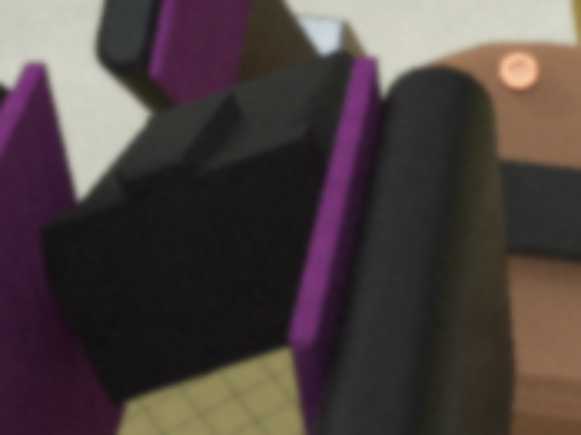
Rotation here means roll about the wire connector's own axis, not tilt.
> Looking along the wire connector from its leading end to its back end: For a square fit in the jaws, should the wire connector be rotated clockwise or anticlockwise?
anticlockwise

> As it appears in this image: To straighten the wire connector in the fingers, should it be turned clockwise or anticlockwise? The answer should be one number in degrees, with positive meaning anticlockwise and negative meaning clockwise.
-19

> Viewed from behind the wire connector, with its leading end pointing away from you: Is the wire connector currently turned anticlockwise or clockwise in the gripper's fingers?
anticlockwise

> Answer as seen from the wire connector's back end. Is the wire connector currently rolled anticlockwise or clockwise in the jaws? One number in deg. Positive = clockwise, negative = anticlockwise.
-19
